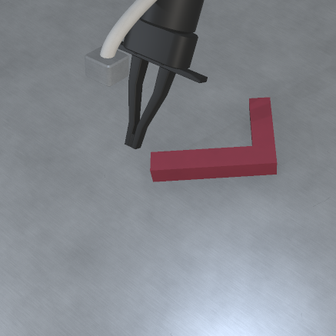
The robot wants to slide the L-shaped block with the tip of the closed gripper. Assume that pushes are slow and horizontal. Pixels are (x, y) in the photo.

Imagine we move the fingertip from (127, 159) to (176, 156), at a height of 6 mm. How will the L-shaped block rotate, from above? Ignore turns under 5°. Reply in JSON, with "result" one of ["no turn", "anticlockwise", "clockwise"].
{"result": "no turn"}
